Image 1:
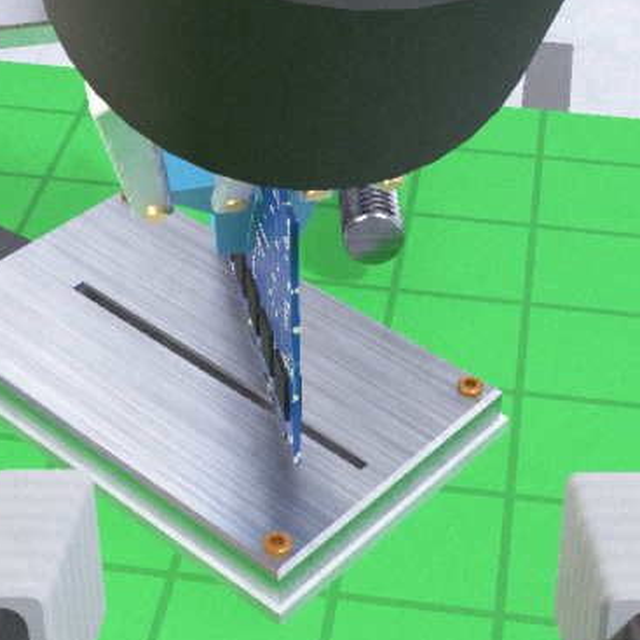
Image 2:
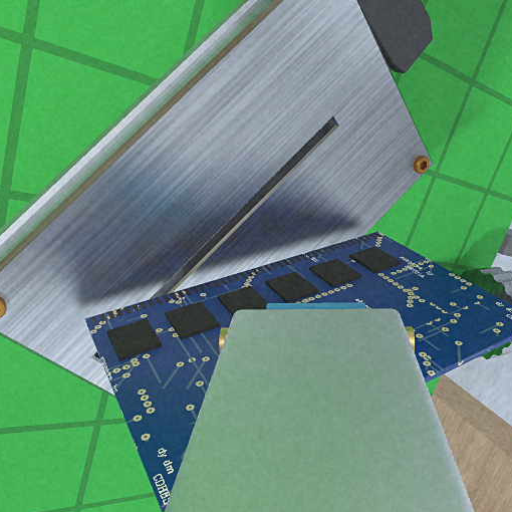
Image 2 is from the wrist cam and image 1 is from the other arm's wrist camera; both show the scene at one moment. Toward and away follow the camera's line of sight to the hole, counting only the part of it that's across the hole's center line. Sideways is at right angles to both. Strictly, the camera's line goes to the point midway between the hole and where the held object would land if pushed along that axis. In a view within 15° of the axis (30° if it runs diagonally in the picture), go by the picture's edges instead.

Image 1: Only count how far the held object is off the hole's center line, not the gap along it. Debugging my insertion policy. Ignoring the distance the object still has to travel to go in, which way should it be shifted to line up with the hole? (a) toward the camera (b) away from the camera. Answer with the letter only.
a
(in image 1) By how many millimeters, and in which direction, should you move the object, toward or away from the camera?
9 mm toward the camera
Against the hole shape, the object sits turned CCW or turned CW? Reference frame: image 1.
CW
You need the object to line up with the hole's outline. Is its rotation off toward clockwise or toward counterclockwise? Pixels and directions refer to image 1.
It's off toward clockwise.
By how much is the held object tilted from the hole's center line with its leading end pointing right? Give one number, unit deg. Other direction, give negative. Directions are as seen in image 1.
0
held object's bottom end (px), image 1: x=252, y=330
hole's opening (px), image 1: x=212, y=369
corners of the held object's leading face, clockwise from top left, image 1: x=213, y=223, x=219, y=222, x=298, y=457, x=291, y=458
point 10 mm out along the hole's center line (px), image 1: x=210, y=335
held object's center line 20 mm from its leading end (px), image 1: x=249, y=260
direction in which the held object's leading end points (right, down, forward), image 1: [-0.01, 0.68, 0.73]
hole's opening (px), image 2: x=219, y=237
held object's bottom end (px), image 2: x=251, y=271
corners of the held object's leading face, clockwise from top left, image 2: x=94, y=315, x=371, y=232, x=371, y=237, x=95, y=320
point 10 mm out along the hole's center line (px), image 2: x=234, y=250
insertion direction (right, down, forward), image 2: [-0.51, -0.41, 0.75]
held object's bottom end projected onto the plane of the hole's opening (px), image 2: x=245, y=265
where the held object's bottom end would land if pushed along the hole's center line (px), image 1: x=252, y=343
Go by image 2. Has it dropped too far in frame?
Yes
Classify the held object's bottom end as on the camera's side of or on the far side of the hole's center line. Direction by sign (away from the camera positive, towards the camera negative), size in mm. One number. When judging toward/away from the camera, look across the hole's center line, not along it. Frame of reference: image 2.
13
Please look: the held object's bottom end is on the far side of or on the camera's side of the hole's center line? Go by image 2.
far side
